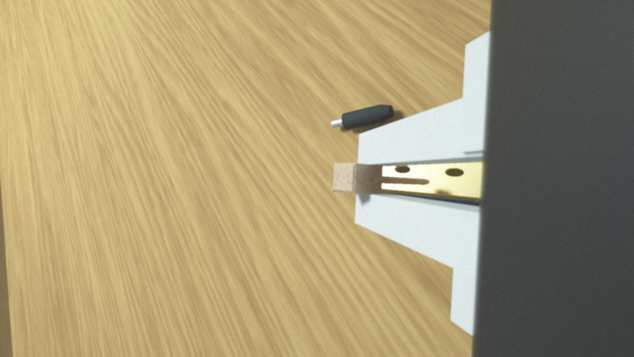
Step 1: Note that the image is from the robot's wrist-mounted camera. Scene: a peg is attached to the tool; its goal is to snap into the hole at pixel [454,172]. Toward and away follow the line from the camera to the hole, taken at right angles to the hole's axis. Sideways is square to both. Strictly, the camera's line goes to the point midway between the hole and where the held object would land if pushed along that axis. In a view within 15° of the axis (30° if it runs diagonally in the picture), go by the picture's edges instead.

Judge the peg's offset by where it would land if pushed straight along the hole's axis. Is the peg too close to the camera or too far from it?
Too far
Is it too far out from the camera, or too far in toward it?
Too far out from the camera, 7.5 mm.
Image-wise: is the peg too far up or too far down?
Too far down
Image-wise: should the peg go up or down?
Up
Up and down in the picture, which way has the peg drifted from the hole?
Down
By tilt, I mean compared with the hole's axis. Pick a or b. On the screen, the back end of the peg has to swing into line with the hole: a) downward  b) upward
b
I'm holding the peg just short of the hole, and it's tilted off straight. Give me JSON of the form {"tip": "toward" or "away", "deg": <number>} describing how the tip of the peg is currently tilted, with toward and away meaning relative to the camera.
{"tip": "toward", "deg": 4.0}
